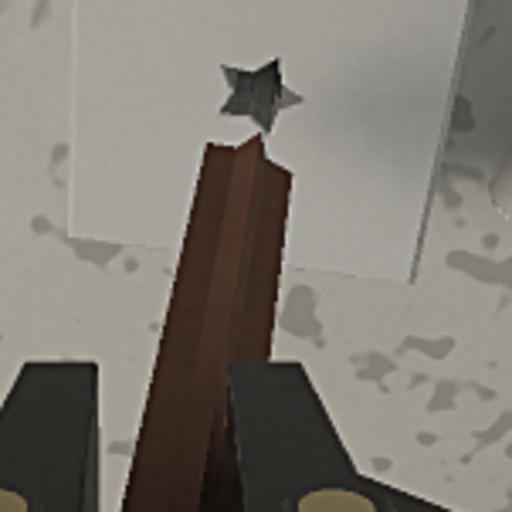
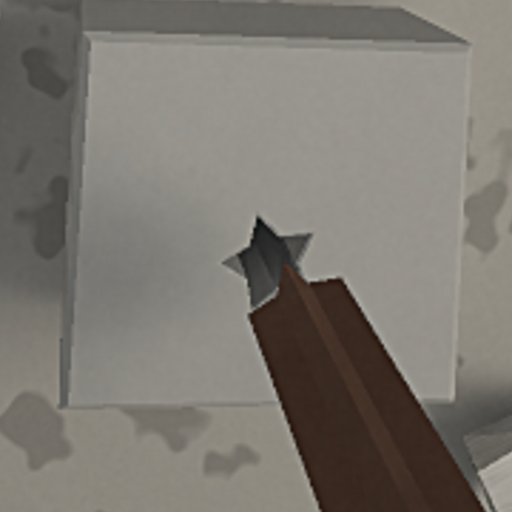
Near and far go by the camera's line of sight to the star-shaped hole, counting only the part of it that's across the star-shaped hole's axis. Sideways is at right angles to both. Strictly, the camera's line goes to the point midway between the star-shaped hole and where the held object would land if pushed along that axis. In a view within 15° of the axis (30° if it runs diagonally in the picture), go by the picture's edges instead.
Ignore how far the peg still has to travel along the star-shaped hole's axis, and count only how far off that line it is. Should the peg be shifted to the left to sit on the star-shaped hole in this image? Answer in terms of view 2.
Yes
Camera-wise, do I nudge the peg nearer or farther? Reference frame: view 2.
farther
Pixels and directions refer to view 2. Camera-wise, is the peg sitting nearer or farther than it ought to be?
nearer
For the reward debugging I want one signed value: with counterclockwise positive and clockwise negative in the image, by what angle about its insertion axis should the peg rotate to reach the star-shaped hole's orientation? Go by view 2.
-4°
